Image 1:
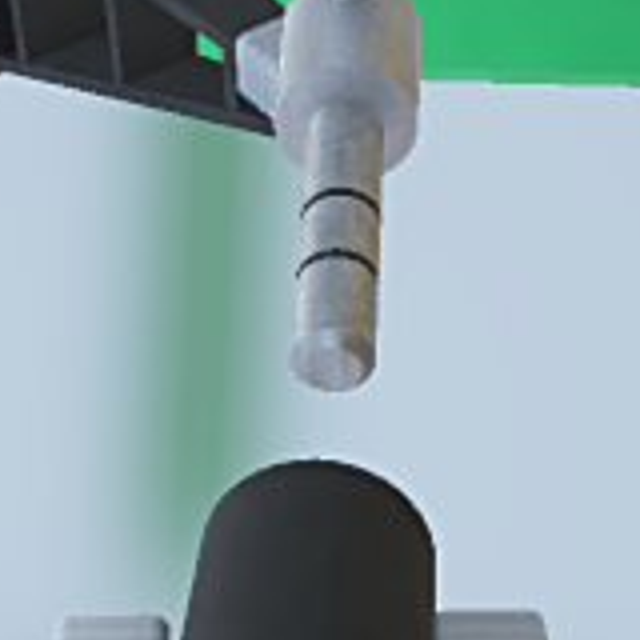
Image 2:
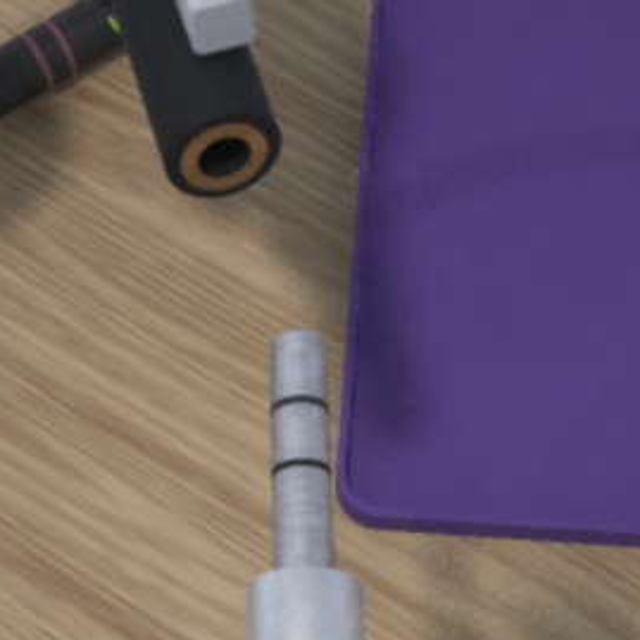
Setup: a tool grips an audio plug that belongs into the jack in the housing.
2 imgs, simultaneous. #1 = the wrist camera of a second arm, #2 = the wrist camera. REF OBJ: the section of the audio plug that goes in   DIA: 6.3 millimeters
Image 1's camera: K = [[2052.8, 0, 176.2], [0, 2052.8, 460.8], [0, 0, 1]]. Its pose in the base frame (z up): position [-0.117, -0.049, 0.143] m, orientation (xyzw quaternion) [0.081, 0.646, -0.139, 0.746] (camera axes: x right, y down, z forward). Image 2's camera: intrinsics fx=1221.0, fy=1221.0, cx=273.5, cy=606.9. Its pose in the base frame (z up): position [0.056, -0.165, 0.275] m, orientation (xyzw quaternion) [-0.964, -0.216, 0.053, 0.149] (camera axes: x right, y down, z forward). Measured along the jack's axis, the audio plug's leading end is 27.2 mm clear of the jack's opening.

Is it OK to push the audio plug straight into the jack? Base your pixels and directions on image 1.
No. Tilt the audio plug's back end 3 deg right and 15 deg to the far side, pivoting on its tip. Move the audio plug 0.6 mm right and 1.1 mm to the near side. Then slide it straight in.
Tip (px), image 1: (332, 369)
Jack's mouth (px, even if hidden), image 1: (317, 557)
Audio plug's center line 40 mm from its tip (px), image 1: (350, 56)
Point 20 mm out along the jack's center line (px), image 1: (336, 403)
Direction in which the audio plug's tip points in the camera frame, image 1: [-0.09, 0.71, -0.70]
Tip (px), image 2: (298, 339)
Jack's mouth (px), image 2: (224, 157)
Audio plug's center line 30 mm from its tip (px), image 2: (304, 589)
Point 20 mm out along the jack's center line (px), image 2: (271, 293)
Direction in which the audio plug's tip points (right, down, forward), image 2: [-0.01, -0.93, 0.36]
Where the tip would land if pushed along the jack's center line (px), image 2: (232, 151)
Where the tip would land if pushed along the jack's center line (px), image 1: (306, 571)
